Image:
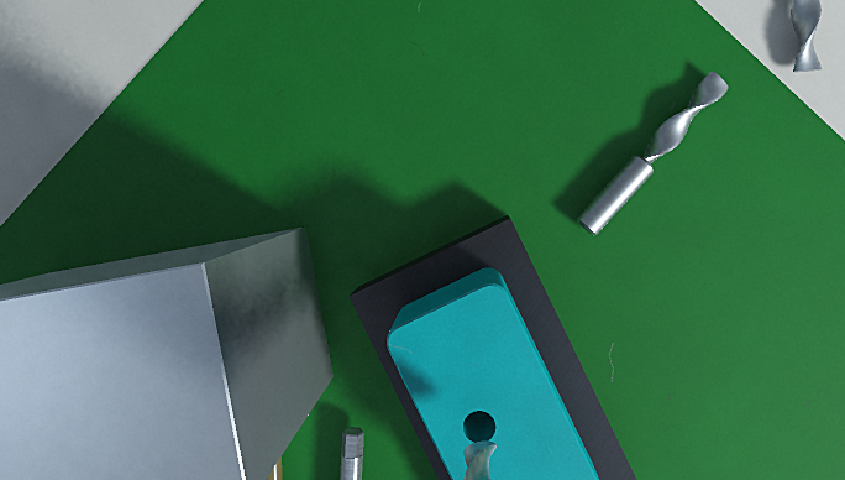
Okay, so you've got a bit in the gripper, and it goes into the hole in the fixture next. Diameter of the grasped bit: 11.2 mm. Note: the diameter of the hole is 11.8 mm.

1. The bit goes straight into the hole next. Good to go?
Yes. It's lined up and straight, so slide it straight in.
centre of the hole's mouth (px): [479, 427]
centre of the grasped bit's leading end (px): [480, 449]
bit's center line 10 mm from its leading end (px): [480, 464]
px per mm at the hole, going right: 2.8
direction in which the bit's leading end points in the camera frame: [0.02, -0.02, 1.00]
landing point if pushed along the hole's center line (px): [479, 427]
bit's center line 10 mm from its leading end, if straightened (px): [480, 464]
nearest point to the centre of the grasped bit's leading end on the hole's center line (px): [480, 448]
